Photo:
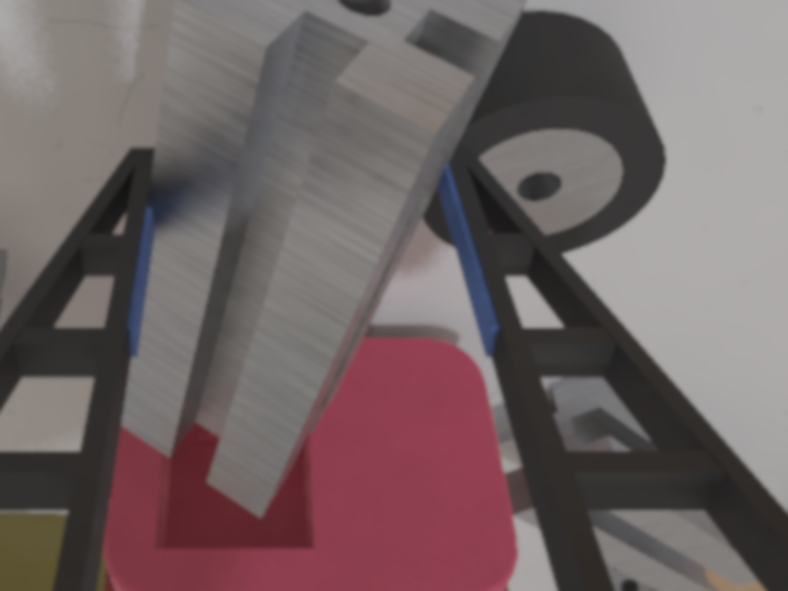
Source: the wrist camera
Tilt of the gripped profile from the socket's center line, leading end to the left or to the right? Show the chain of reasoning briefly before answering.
Leading end at (232, 406)
50 mm back along its center line: (286, 239)
If it were straight, that would be at (226, 236)
The difference has a component of 60.0 px to the right
At about 6.9 px/mm, that's 60.0 / 6.9 = 8.7 mm
Its back end leans asin(8.7 / 50) = 10° that way, so its leading end points to the left
So: Left

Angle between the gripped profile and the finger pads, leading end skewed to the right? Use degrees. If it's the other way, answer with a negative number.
-10

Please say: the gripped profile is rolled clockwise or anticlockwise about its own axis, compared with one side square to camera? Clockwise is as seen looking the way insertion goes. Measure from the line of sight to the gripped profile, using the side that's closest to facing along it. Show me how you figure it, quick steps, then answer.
Across its leading end, its midline runs from (166, 363) to (301, 450)
Square to the camera, that would run from (156, 380) to (309, 432)
So it's rolled about 15° clockwise
So: Clockwise

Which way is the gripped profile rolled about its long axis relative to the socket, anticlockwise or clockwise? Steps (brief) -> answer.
Across its leading end, its midline runs from (166, 363) to (301, 450)
Matched to the socket, that would run from (152, 399) to (311, 412)
So it's rolled about 30° clockwise
So: Clockwise

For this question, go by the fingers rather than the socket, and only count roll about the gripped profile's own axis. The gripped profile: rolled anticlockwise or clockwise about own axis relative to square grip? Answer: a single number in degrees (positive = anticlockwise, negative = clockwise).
-30

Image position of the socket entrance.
(235, 471)

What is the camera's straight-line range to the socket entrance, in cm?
19.3 cm

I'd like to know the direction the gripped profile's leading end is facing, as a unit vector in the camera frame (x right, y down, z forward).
[-0.17, 0.67, 0.72]

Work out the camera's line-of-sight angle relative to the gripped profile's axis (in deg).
30°

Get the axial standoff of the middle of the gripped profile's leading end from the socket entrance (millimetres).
27.7 mm

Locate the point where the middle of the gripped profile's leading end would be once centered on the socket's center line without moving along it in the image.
(233, 407)

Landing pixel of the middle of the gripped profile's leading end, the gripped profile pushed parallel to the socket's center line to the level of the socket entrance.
(235, 471)
